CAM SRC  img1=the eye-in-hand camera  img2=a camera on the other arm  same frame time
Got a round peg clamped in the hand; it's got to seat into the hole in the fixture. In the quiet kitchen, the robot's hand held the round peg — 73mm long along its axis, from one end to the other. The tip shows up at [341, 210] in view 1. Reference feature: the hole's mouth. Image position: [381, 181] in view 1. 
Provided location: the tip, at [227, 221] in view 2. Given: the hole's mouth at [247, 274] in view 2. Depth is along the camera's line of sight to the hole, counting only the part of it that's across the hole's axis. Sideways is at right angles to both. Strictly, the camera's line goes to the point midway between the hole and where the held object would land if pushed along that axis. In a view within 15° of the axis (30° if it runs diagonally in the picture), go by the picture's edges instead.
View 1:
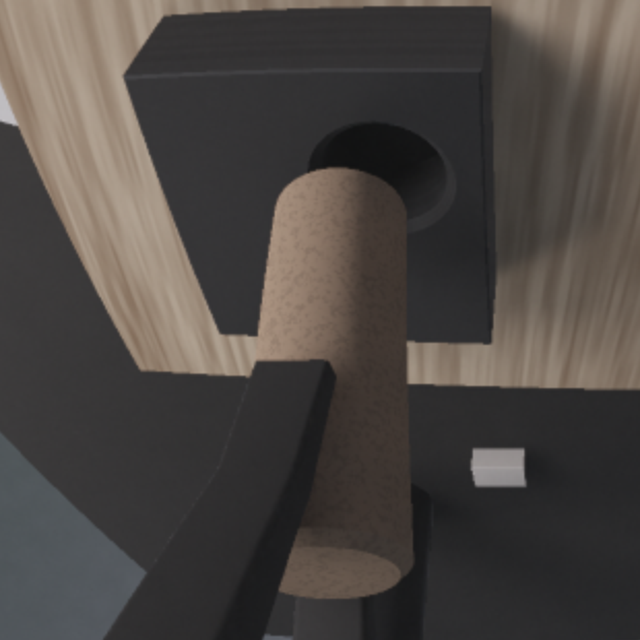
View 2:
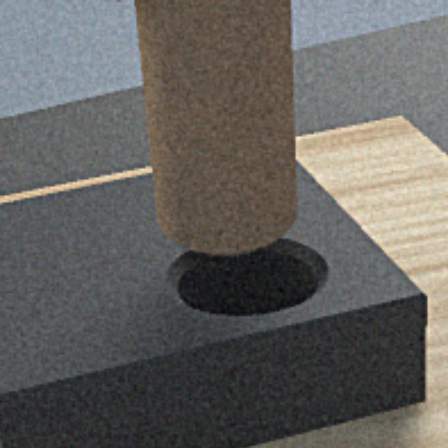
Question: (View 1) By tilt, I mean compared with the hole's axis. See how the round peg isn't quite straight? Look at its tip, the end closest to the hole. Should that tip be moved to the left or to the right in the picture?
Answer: Right

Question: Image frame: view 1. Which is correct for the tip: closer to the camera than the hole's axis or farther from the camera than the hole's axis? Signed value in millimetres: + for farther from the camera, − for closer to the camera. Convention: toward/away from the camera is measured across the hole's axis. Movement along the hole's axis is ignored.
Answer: 2.9

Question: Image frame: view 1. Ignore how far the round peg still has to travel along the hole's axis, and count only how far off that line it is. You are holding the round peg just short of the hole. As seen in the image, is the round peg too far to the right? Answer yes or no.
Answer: No

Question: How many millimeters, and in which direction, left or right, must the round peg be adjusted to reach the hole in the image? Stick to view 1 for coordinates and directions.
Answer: 6.3 mm, right
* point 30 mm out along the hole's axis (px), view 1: [355, 295]
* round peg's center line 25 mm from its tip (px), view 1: [334, 312]
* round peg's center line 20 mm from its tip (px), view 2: [221, 124]
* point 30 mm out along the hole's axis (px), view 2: [236, 118]
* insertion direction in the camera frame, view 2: [0.03, 0.78, 0.63]
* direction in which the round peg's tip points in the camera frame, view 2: [0.02, 0.69, 0.72]
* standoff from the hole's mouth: 7.7 mm
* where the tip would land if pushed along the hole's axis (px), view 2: [230, 258]
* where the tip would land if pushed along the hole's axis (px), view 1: [348, 184]
